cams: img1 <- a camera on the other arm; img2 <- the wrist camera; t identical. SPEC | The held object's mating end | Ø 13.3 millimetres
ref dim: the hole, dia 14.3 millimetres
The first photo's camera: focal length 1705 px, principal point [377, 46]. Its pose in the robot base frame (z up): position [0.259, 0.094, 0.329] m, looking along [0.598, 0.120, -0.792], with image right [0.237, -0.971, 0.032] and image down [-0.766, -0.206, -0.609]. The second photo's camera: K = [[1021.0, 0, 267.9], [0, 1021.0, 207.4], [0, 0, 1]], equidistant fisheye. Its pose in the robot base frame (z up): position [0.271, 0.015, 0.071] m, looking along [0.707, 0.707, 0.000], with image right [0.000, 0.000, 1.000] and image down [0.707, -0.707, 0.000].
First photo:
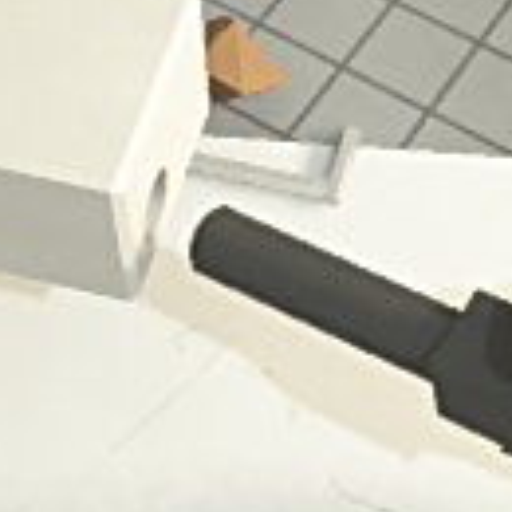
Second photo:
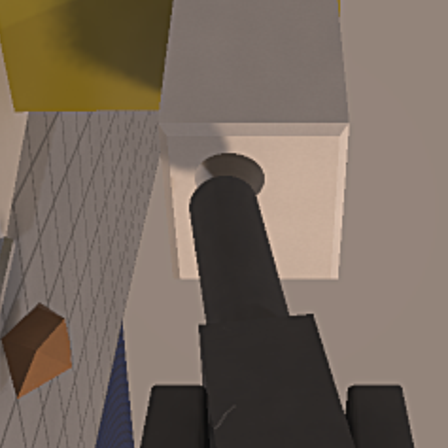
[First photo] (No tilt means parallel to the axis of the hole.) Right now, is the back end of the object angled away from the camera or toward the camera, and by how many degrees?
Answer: Toward the camera, 15 degrees
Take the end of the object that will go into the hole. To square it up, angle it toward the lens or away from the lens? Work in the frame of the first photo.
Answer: Toward the lens
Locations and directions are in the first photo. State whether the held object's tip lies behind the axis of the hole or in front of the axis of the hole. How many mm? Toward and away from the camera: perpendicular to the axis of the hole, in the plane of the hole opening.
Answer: In front, 1.0 mm
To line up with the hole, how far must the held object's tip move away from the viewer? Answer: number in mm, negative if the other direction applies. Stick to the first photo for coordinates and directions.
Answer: 1.0
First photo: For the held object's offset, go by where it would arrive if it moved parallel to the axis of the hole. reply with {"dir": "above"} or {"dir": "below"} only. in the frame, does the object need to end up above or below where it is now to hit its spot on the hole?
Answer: {"dir": "above"}
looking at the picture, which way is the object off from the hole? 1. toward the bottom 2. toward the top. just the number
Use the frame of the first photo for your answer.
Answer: 1
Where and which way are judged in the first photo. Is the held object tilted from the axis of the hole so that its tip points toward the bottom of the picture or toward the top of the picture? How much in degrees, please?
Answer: Up, 10°
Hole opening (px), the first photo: [155, 204]
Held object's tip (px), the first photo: [205, 236]
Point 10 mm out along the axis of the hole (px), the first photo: [208, 216]
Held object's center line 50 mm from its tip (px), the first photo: [446, 346]
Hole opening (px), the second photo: [229, 179]
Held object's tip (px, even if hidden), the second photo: [222, 202]
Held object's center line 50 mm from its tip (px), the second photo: [255, 356]
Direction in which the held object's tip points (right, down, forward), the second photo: [-0.14, -0.47, 0.87]
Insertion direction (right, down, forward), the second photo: [0.00, -0.71, 0.71]
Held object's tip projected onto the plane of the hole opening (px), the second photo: [224, 166]
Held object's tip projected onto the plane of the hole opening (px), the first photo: [150, 223]
